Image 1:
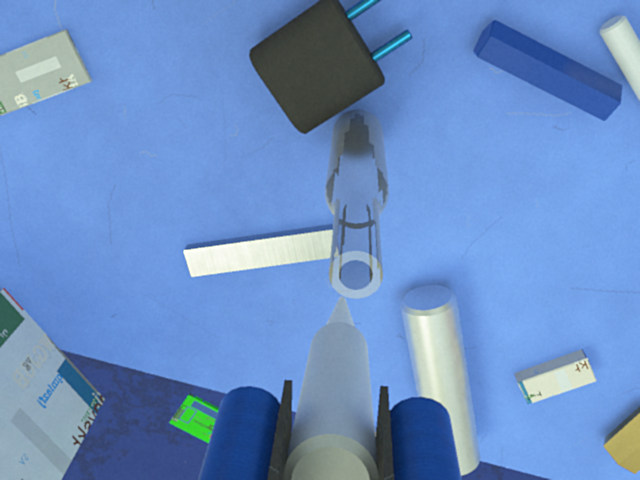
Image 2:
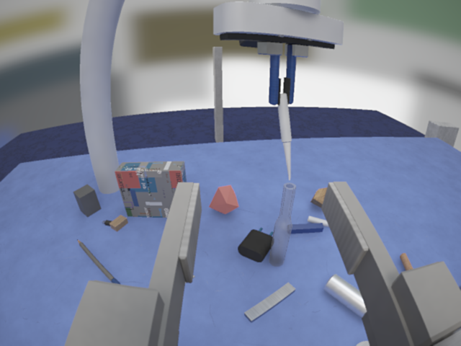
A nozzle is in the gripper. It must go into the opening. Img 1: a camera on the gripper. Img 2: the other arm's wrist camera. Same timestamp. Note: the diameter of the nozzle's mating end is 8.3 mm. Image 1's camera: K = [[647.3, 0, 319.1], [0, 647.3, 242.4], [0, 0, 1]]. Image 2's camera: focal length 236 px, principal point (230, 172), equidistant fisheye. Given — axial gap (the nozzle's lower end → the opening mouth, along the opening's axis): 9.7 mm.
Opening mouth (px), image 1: (355, 275)
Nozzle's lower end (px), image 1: (342, 299)
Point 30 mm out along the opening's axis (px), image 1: (354, 340)
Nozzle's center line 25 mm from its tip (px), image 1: (340, 325)
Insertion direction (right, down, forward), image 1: [0.06, -0.43, 0.90]
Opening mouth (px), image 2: (289, 186)
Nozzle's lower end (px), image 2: (289, 180)
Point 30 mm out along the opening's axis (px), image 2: (293, 162)
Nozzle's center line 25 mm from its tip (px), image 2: (288, 157)
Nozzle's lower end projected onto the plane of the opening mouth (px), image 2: (288, 187)
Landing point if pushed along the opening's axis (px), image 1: (343, 280)
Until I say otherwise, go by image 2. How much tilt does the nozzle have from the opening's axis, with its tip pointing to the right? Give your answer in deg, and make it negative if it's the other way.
12
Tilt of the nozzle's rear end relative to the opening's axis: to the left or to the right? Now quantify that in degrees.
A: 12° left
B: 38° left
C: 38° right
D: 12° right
A
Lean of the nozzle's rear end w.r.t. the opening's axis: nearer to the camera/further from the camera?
Further
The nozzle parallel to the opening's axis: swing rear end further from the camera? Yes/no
No
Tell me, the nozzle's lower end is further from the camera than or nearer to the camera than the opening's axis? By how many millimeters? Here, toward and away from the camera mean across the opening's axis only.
3.5 mm nearer
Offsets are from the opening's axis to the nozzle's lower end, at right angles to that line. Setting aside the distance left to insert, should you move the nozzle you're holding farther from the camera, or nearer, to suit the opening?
Farther
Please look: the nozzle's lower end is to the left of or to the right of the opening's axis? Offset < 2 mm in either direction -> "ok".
ok
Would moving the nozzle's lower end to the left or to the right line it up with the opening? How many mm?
1.3 mm right
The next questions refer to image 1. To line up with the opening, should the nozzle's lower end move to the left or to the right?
Right
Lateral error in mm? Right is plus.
-3.3 mm
